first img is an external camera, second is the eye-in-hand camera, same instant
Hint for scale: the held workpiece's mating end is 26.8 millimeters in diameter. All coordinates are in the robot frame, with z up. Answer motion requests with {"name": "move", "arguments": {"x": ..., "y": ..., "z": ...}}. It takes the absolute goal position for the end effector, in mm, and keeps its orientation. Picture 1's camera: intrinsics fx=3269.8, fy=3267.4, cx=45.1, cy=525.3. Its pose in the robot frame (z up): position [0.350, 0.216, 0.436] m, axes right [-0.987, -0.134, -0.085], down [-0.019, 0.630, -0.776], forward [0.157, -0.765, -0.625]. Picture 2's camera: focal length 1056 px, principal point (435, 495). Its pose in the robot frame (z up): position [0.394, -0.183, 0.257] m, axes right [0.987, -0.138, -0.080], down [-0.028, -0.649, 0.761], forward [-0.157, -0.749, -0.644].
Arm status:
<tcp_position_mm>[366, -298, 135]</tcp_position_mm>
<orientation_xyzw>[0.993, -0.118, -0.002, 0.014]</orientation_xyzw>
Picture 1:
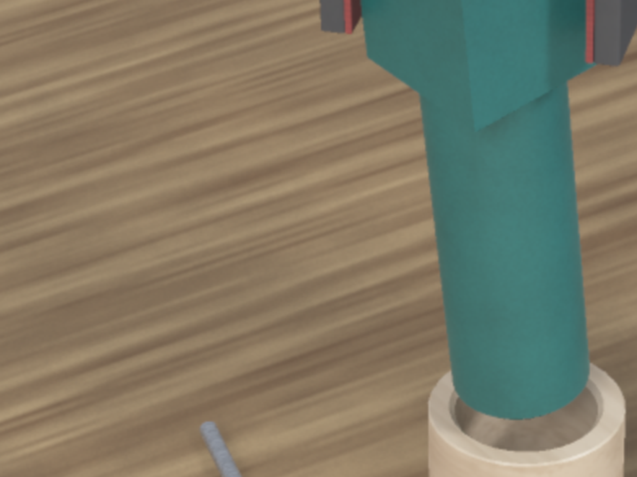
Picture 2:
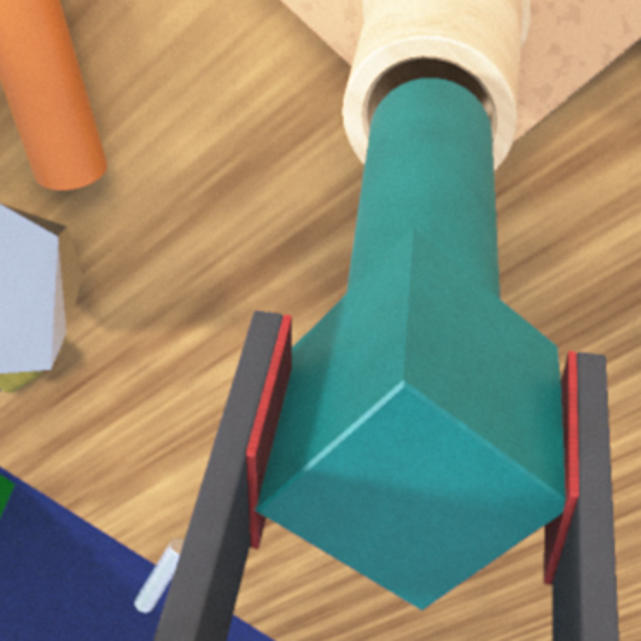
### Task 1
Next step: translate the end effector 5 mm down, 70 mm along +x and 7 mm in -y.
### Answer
{"name": "move", "arguments": {"x": 436, "y": -305, "z": 130}}
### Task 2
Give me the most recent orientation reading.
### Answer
[0.993, -0.118, -0.002, 0.014]
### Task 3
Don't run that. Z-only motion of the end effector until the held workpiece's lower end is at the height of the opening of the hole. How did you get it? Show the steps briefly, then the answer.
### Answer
Now at [366, -298, 135]
Move by [0, 0, -6]
x: 366 + 0 = 366
y: -298 + 0 = -298
z: 135 - 6 = 129
So: {"name": "move", "arguments": {"x": 366, "y": -298, "z": 129}}
